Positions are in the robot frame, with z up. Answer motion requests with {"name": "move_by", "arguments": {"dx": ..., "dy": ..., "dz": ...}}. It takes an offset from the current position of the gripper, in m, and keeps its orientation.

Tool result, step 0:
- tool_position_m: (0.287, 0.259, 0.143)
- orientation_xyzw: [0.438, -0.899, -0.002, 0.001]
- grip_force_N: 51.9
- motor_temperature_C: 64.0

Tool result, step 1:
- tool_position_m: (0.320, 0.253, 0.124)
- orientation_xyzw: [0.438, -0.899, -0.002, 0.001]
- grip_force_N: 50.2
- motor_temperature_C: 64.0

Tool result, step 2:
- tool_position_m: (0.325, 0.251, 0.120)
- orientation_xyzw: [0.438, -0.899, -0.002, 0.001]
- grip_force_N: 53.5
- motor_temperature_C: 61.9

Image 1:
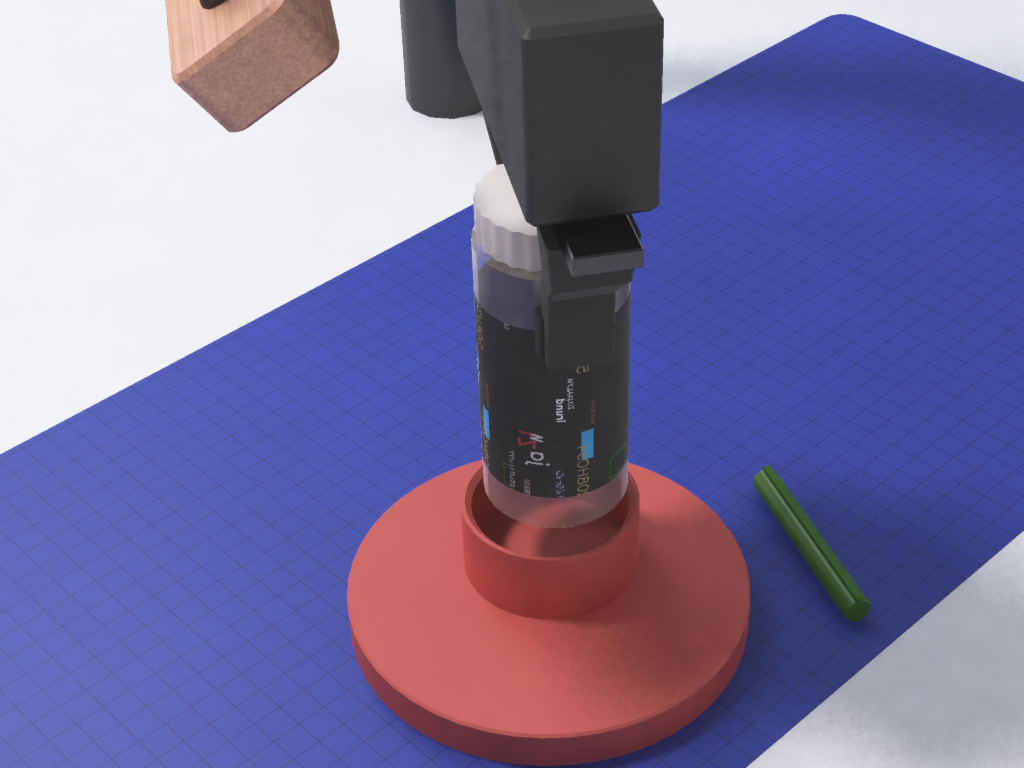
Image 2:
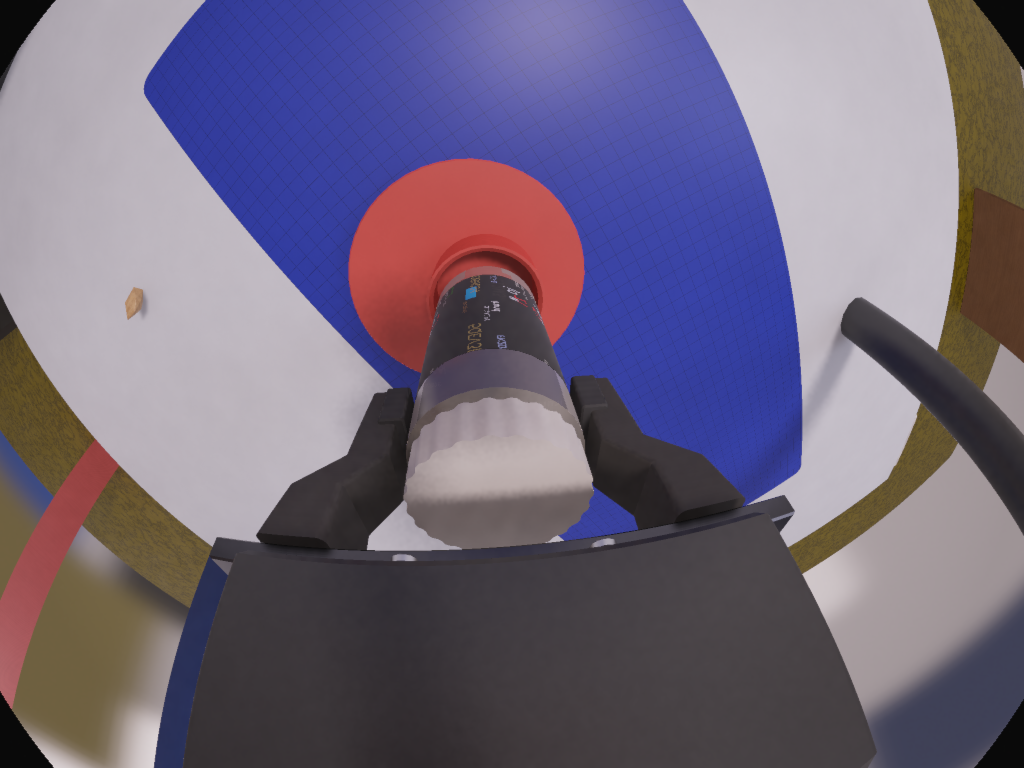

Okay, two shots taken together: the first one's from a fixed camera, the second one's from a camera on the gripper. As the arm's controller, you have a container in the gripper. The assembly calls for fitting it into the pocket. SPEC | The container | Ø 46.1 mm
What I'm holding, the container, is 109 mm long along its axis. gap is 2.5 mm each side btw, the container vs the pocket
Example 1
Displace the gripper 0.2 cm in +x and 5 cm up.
{"name": "move_by", "arguments": {"dx": 0.002, "dy": 0.000, "dz": 0.050}}
